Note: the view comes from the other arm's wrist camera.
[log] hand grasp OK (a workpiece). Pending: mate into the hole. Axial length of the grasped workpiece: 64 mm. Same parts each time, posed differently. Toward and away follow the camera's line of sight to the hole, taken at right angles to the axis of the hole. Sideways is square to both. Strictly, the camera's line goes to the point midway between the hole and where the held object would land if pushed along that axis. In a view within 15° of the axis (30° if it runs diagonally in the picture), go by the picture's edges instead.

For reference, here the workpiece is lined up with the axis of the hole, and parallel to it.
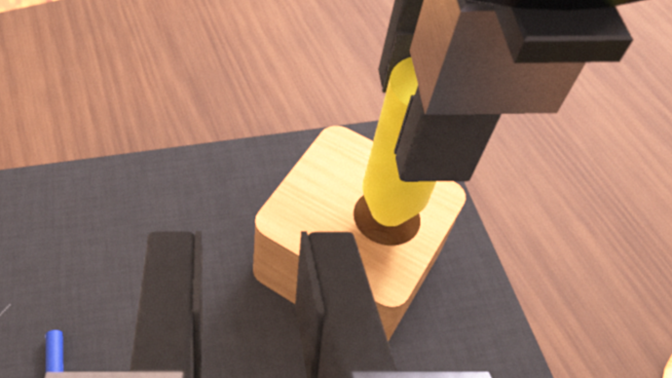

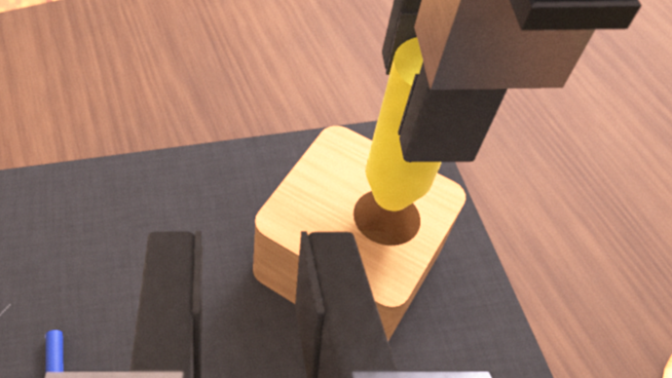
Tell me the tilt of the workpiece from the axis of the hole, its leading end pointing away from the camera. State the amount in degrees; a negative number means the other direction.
0

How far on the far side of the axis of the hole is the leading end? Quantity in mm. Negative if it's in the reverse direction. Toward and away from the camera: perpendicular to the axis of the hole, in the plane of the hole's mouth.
3.9
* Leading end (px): [391, 196]

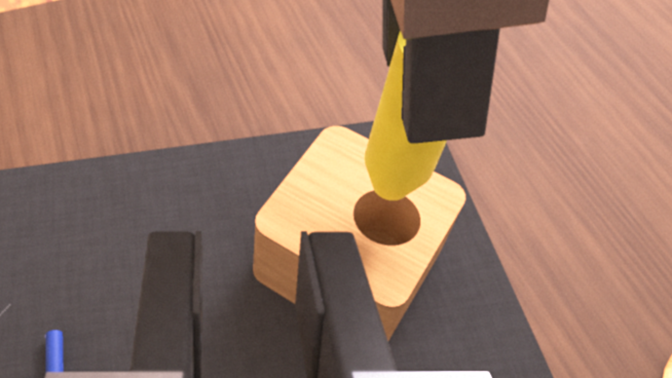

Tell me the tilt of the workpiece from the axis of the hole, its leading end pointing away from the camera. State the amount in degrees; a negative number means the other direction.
-1

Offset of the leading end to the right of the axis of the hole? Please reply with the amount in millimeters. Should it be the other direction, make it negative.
-2.1

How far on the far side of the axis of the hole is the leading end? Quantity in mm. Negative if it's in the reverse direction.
2.4
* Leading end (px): [390, 185]

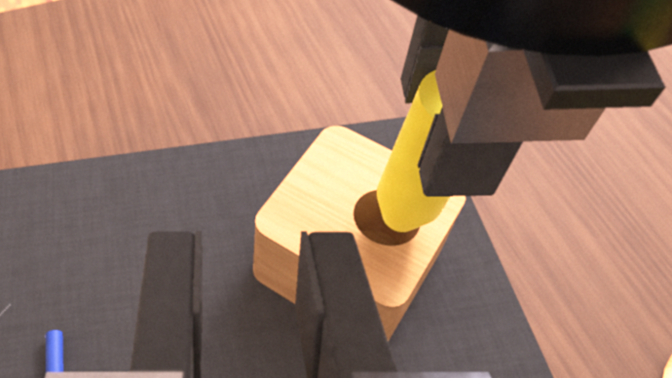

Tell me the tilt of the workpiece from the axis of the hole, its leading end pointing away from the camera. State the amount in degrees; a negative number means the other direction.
1

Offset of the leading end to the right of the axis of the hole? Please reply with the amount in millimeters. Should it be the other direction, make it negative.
4.1
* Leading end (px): [399, 216]

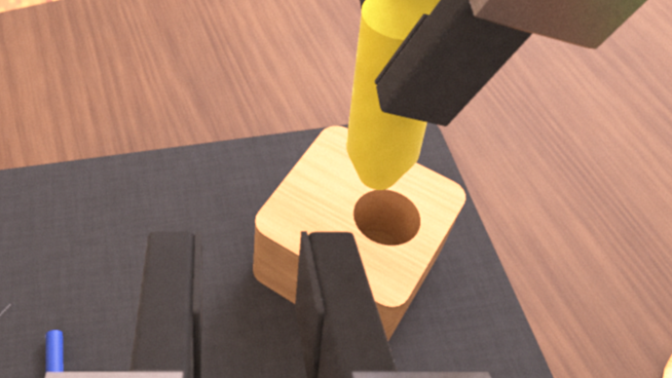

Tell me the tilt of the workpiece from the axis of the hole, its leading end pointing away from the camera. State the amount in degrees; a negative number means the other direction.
-3

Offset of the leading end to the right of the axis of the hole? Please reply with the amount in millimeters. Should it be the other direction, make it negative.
-6.8

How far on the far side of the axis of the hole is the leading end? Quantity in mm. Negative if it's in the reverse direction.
-3.0
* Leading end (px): [377, 175]

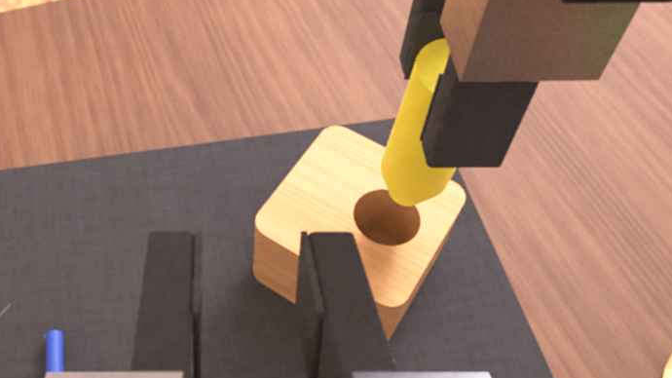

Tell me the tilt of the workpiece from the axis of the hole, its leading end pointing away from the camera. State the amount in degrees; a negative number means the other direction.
4

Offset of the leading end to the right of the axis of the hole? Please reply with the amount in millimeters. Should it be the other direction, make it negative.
3.3

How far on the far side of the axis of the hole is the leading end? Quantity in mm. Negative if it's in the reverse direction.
5.4
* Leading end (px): [406, 190]

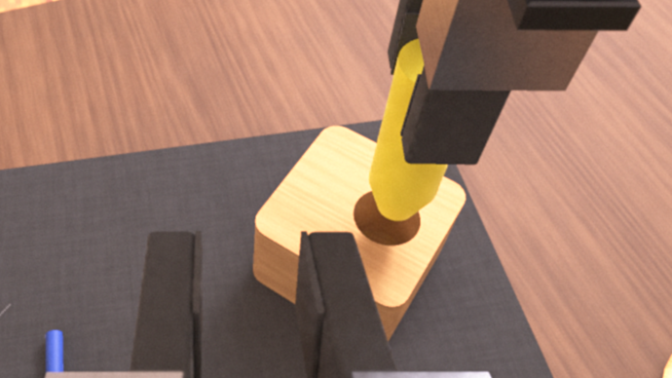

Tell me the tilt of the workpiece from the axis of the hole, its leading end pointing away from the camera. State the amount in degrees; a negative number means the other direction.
-3

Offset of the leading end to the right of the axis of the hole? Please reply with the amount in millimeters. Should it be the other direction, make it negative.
1.6

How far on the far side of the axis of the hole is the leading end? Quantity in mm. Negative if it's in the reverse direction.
-0.9
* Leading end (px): [395, 206]

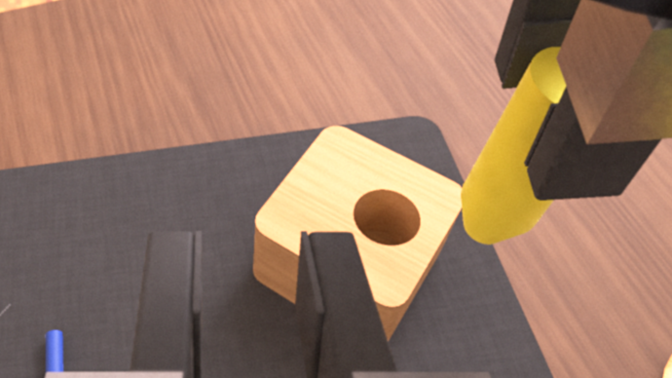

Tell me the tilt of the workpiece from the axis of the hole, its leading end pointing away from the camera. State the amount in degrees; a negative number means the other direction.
-2

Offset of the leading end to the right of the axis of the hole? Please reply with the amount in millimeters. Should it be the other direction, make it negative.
28.6

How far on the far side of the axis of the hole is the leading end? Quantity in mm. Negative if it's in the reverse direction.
-6.5
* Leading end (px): [483, 226]
